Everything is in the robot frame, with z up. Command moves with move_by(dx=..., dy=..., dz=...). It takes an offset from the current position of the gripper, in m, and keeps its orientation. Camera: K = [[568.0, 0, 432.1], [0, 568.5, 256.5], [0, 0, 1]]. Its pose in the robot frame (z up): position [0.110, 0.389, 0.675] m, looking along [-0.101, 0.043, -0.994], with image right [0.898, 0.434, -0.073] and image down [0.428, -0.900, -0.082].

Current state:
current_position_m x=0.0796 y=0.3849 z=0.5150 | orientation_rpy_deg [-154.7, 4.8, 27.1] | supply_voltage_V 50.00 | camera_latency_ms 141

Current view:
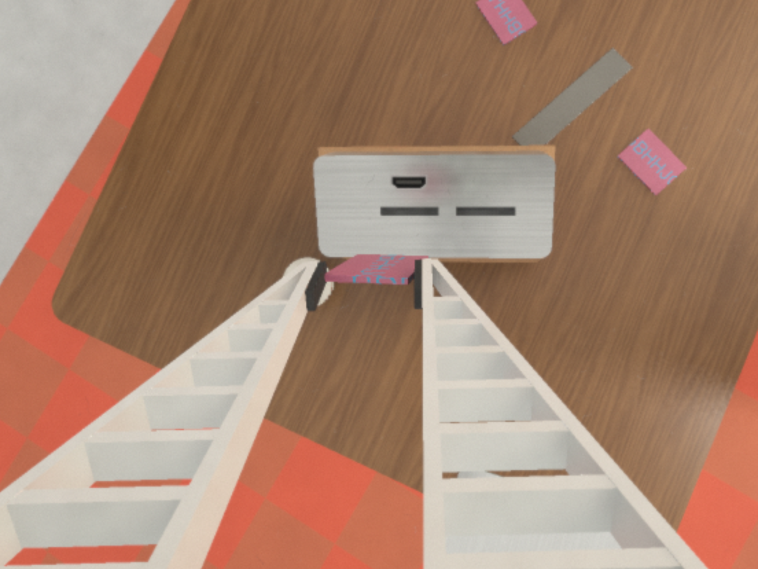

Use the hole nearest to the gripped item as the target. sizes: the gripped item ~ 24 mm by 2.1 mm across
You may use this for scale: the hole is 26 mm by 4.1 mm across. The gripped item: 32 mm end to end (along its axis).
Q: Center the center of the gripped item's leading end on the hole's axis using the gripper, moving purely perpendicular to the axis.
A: move_by(dx=-0.0027, dy=0.0010, dz=0.0008)

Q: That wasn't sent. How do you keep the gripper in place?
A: move_by(dx=0.0000, dy=0.0000, dz=0.0000)

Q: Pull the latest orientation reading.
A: [-154.7, 4.8, 27.1]
